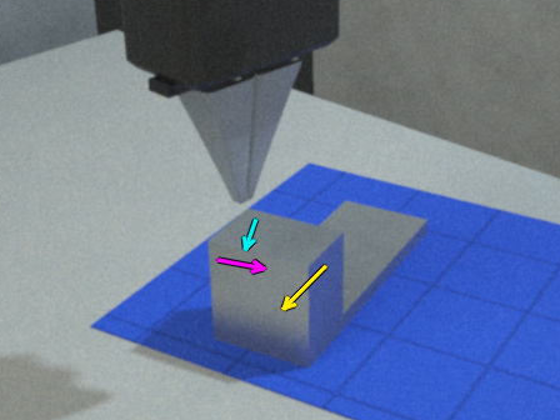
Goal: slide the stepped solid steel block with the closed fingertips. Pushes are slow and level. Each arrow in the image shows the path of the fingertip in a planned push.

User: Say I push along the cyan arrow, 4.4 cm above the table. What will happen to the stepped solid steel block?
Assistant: It slides, and turns counterclockwise by about 10° (seen from above).
